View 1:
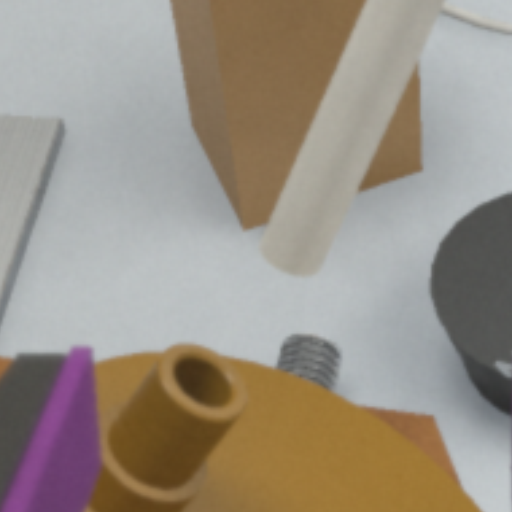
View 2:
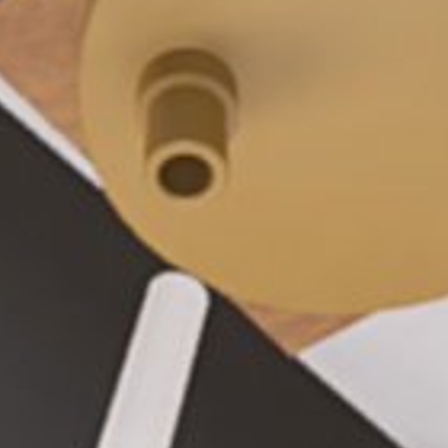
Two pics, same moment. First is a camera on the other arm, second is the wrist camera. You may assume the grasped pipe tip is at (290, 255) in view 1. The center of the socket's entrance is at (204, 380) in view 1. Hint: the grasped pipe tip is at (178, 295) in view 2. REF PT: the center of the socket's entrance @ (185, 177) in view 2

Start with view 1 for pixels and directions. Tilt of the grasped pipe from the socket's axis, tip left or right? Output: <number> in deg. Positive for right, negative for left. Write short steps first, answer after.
Tip at (290, 255)
30 mm back along its center line: (371, 76)
If it were straight, that would be at (406, 99)
The difference has a component of 41.8 px left
At about 7.75 px/mm, that's 41.8 / 7.75 = 5.4 mm
Its rear end leans asin(5.4 / 30) = 10° that way, so its tip points right
=> 10
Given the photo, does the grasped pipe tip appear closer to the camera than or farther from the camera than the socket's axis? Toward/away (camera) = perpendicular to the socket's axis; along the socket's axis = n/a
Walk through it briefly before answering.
View 1: tip at (290, 255), socket at (204, 380)
View 2: tip at (178, 295), socket at (185, 177)
Let g be the gap along the axis, d the offset away from view 1's camera, and s the offset to the right in view 1
s ≈ -0.8 mm
In view 1 it looks 20.3 mm out along the axis: 0.78 g + 0.63 d = 20.3
In view 2 it looks 18.0 mm out along the axis: 0.62 g - 0.78 d + 0.01 s = 18.0
Solving: g = 27.2 mm, d = -1.5 mm
=> Closer
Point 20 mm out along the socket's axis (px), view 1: (272, 289)
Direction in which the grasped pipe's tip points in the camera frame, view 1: [-0.40, 0.80, 0.44]
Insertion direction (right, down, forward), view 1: [-0.55, 0.70, 0.46]
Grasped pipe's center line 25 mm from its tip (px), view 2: (144, 412)
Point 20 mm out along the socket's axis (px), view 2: (184, 257)
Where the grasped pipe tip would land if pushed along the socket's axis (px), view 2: (180, 184)
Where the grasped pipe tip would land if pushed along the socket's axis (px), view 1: (196, 381)
